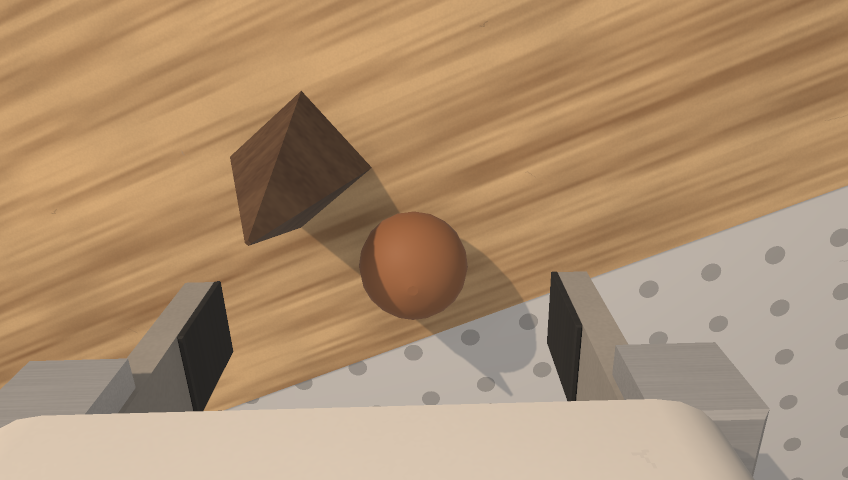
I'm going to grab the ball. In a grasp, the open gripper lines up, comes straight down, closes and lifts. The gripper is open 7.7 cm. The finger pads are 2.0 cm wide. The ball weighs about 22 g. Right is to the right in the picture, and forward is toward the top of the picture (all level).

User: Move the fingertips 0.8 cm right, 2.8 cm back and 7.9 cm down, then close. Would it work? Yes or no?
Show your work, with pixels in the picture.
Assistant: Open fingertips: [320, 273] and [523, 267]
Their height above the table: 2.5 cm
Way in: clear.
The fingers overlap it by 1.7 cm from their tips.
Width at the pads: 4.0 cm
Once gripped, the pads press on it about 10° from head-on.
Weight: about 22 g
Center of mass: [413, 265], 0.1 cm horizontally from the middle of where it's gripped
The pads can hold that.
Answer: Yes
